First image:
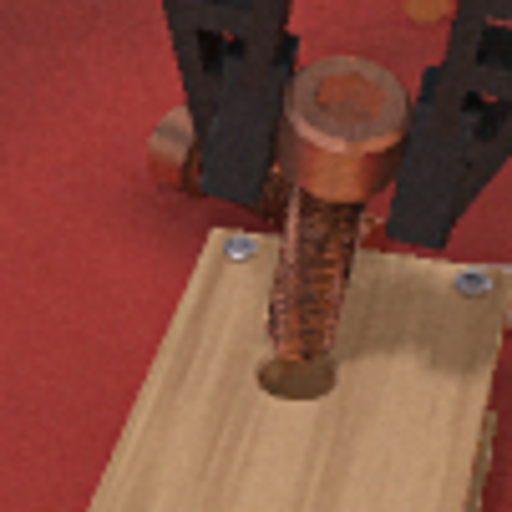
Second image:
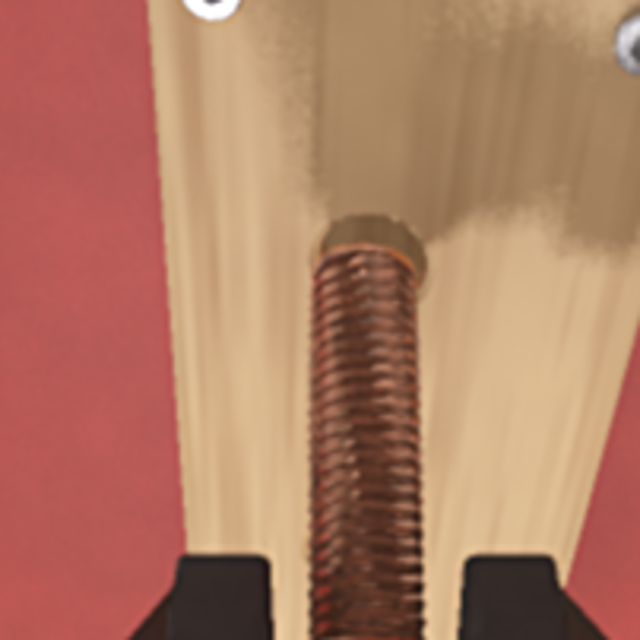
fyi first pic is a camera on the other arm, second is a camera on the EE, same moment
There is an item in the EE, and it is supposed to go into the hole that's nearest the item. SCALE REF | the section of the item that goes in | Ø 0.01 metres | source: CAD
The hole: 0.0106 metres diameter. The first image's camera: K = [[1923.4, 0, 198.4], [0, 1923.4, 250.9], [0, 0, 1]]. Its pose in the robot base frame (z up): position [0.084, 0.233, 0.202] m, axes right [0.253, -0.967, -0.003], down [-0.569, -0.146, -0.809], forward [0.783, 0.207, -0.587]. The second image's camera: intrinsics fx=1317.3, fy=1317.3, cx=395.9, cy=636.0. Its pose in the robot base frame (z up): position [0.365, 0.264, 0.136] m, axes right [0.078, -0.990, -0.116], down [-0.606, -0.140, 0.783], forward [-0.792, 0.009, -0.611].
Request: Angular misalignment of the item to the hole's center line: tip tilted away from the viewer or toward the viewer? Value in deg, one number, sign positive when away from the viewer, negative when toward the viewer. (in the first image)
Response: 16
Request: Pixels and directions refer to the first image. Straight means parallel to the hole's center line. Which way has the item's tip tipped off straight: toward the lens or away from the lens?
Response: Away from the lens, by 16°.
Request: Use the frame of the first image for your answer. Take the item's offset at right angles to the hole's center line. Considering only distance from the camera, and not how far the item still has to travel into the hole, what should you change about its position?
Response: Move it closer to the camera
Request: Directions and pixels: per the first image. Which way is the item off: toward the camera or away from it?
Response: Away from the camera, 3 mm.
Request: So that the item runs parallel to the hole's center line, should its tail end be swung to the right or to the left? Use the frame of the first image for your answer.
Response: left
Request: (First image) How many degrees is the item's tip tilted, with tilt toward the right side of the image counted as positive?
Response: -6°
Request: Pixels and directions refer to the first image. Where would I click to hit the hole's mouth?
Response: [297, 373]
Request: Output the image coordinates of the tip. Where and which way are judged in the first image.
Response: [300, 334]
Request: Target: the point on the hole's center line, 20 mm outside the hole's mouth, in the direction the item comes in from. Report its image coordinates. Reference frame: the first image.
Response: [301, 256]
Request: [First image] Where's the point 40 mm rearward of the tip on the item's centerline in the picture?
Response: [339, 147]
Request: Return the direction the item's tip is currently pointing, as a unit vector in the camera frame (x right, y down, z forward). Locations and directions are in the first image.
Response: [-0.08, 0.60, 0.79]
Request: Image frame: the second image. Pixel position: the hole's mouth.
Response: [371, 267]
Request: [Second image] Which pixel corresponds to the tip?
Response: [363, 274]
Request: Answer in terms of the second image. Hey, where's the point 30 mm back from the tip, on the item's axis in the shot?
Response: [366, 571]
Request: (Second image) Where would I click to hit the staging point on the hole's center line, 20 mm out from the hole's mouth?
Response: [342, 409]
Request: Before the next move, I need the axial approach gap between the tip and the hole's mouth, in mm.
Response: 5 mm
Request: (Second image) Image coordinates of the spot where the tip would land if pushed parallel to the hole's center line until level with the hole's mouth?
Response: [370, 243]
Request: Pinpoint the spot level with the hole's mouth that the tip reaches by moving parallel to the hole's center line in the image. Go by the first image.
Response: [299, 361]
